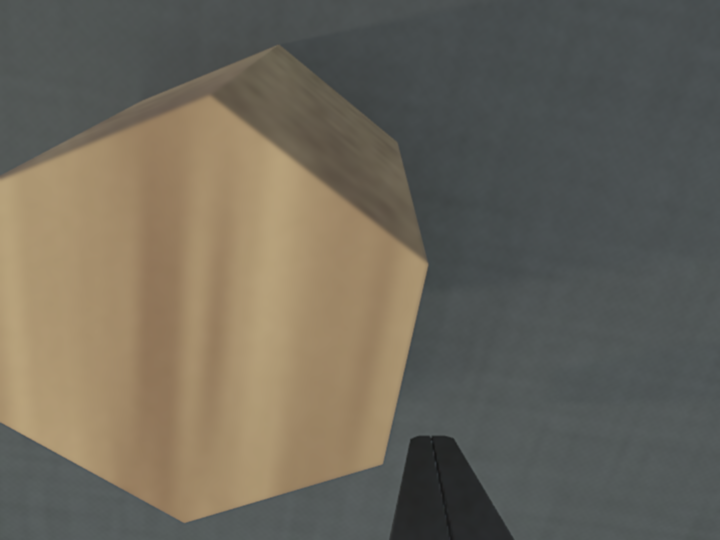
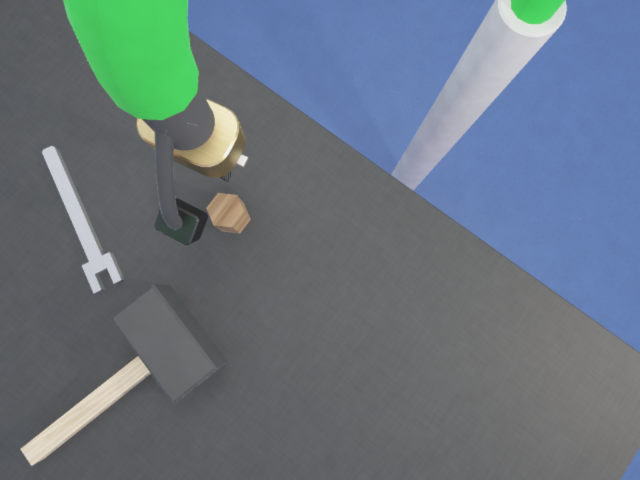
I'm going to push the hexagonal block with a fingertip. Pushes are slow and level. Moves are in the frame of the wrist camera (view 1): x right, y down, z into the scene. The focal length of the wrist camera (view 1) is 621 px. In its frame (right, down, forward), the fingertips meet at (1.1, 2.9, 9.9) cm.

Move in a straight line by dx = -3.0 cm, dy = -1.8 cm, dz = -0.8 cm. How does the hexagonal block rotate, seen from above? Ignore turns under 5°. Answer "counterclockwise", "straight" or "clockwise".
clockwise

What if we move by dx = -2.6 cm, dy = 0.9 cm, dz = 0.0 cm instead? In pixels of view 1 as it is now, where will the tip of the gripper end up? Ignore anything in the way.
(268, 509)

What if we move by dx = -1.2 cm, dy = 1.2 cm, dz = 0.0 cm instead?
(353, 525)
